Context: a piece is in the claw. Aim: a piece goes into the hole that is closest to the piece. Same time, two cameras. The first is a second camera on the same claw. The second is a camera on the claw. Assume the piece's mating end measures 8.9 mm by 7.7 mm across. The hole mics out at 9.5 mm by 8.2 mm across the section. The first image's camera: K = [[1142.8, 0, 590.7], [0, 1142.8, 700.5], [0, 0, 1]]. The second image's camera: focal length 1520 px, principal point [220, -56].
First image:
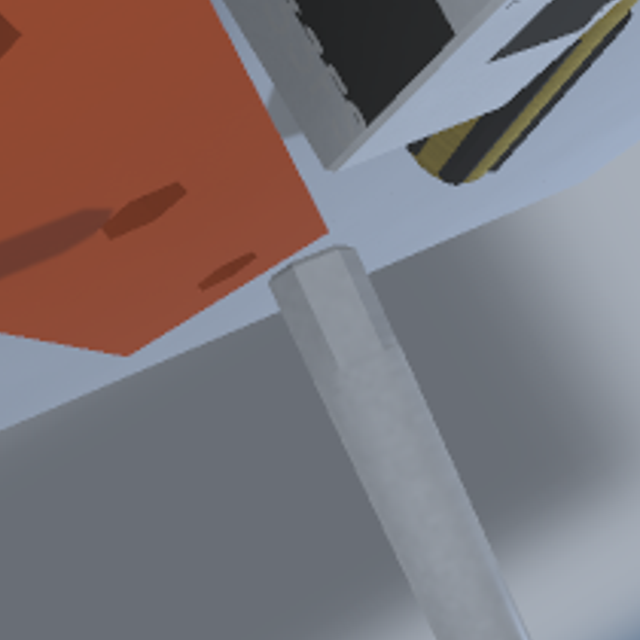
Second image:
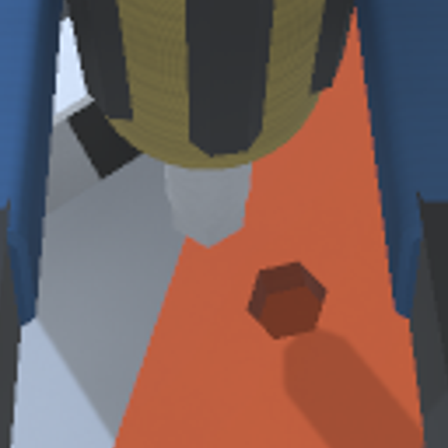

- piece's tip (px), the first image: [309, 260]
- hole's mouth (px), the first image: [143, 211]
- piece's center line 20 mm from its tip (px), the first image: [402, 462]
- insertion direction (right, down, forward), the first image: [-0.50, -0.82, -0.28]
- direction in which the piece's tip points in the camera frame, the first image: [-0.39, -0.88, -0.28]
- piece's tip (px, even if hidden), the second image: [208, 209]
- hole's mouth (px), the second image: [286, 300]
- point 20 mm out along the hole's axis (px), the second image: [271, 248]
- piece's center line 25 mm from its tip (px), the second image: [207, 138]
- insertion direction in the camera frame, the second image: [0.12, 0.47, 0.88]
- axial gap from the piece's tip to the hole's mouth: 10 mm
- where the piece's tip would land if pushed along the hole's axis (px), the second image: [218, 235]
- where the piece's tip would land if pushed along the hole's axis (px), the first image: [249, 163]
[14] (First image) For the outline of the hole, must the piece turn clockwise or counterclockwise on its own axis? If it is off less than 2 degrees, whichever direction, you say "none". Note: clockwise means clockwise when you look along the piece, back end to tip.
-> clockwise
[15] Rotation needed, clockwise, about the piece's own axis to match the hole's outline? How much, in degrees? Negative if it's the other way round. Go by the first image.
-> 19.5
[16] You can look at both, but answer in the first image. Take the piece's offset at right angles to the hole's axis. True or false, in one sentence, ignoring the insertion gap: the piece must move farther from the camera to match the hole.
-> False, it must not move farther from the camera.
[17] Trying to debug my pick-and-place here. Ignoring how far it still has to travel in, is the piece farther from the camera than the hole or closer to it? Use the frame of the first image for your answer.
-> Farther
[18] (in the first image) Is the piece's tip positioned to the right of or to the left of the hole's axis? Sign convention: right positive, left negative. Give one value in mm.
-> 10
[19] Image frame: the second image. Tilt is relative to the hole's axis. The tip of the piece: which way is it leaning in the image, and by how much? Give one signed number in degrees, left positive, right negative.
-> 6.1°
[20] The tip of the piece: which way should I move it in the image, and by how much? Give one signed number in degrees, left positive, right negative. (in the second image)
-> -6.1°
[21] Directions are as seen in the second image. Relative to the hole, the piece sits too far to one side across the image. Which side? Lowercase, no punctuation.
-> left
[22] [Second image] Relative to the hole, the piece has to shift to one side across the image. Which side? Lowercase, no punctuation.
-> right
